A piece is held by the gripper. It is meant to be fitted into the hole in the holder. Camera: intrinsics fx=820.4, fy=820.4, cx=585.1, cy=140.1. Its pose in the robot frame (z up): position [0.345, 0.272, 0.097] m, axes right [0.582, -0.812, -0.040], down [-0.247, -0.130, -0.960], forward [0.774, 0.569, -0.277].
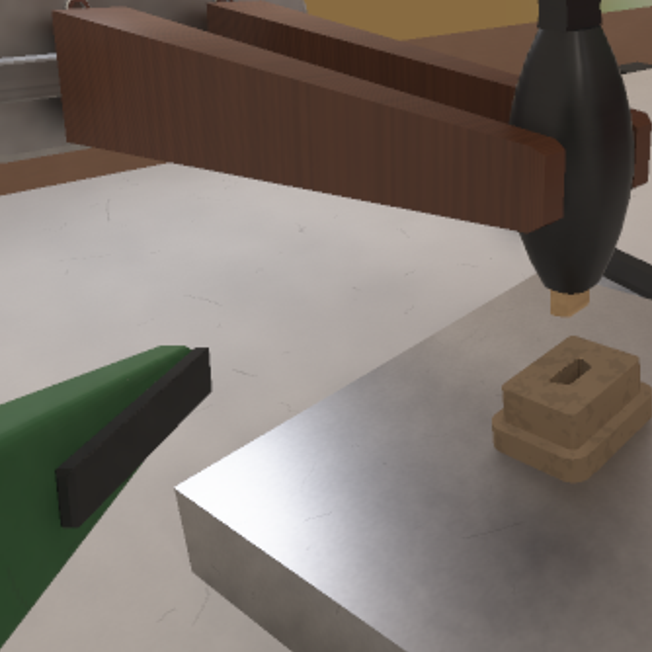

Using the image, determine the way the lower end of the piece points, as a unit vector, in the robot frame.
[-0.01, 0.04, -1.00]
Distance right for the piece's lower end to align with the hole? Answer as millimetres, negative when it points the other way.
0
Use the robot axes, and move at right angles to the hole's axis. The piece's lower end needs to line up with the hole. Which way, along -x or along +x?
-x
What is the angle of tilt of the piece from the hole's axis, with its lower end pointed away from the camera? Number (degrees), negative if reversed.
1
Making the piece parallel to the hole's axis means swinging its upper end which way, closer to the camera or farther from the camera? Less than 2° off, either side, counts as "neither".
neither
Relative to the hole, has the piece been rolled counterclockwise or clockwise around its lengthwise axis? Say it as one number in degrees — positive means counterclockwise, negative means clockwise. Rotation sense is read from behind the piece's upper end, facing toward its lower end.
0
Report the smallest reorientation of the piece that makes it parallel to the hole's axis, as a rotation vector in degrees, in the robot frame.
[-2, -1, 0]
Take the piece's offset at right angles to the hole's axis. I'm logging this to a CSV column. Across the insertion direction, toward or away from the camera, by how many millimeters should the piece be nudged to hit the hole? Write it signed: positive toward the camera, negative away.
7
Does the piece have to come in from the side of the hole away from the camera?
Yes
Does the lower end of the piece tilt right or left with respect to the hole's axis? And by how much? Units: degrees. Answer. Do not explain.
2° left
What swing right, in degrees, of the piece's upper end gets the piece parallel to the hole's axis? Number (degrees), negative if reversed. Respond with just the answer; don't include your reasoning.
-2
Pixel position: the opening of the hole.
(572, 372)
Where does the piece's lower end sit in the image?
(571, 308)
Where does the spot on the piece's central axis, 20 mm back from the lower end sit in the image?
(571, 194)
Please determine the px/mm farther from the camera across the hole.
3.5
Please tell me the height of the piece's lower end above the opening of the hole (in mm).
7
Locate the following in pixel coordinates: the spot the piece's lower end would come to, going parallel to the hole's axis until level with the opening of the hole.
(573, 348)
